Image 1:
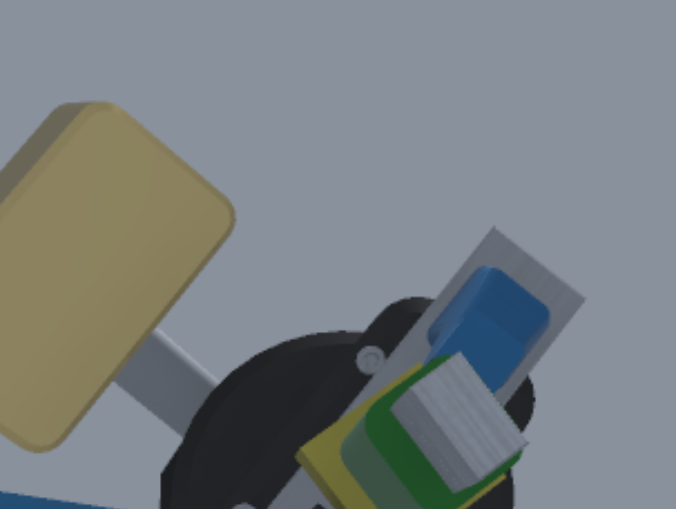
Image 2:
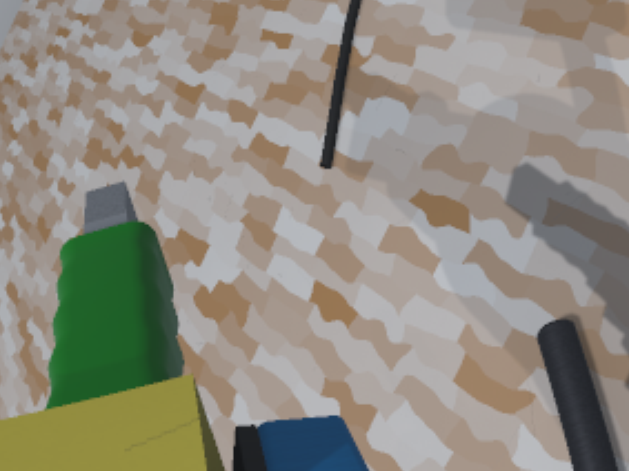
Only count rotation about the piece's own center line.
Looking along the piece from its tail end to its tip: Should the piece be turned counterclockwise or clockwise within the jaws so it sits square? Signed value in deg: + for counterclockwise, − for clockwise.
-15.5
